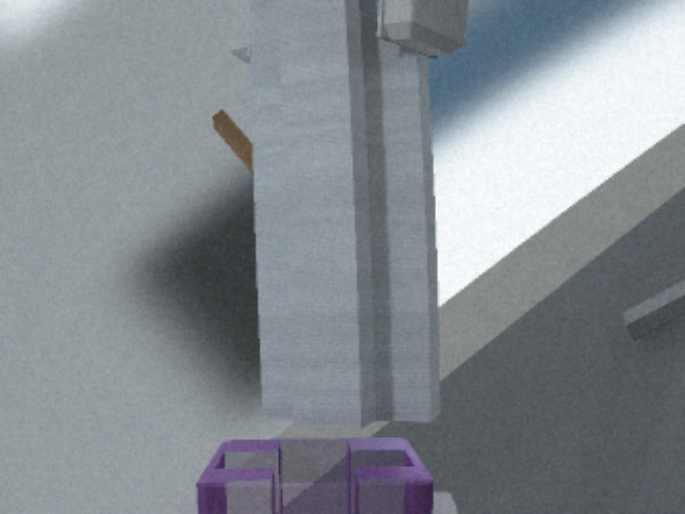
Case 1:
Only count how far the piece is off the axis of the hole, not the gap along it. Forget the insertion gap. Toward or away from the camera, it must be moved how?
Toward the camera

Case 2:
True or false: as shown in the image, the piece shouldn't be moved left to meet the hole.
False

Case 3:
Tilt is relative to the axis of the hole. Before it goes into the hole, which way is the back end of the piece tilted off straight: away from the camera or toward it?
The back end is tilted 2° away from the camera.

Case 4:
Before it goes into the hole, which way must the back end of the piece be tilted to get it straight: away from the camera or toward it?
The back end must be tilted 2° toward the camera.

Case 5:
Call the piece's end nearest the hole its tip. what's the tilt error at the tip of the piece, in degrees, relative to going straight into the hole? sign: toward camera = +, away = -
+2°
